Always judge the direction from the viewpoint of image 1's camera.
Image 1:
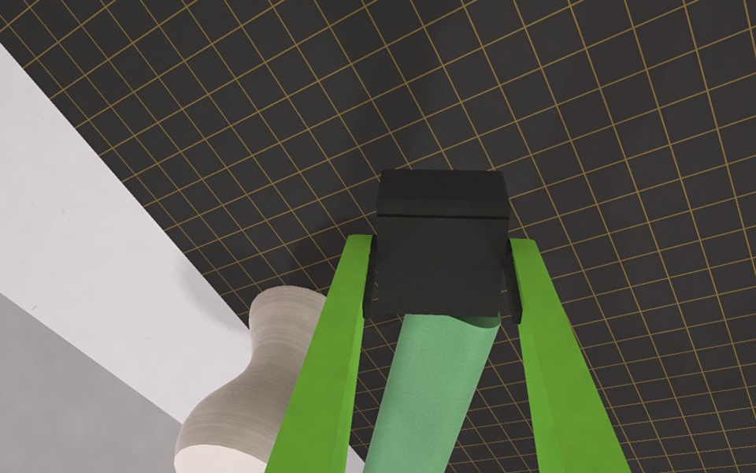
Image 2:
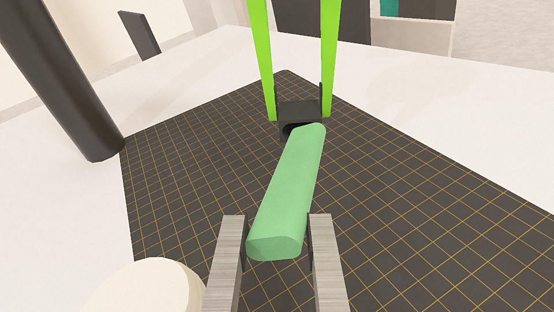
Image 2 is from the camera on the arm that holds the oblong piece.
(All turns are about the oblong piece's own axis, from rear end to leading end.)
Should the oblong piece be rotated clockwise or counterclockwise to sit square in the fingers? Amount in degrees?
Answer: 20.4 degrees counterclockwise
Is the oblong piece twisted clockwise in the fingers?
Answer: yes
